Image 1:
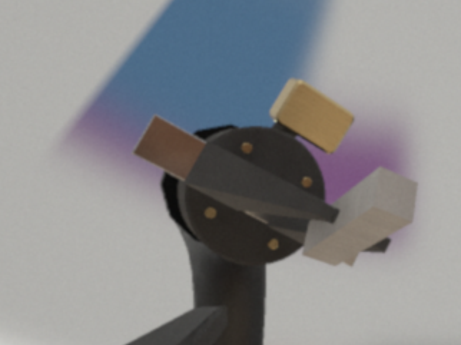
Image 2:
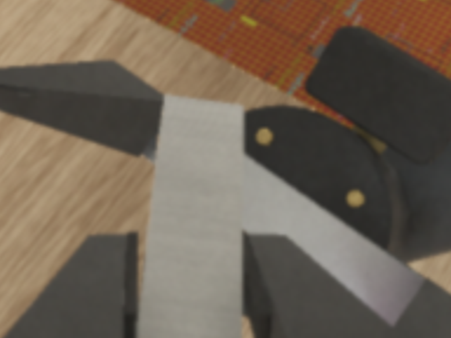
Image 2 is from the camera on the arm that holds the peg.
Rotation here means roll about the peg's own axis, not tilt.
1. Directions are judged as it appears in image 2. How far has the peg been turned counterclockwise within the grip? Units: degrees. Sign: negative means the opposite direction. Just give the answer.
-6
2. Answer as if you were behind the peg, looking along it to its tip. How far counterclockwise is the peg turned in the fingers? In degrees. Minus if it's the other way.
-6
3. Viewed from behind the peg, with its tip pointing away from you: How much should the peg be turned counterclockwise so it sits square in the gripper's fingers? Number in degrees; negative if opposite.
6
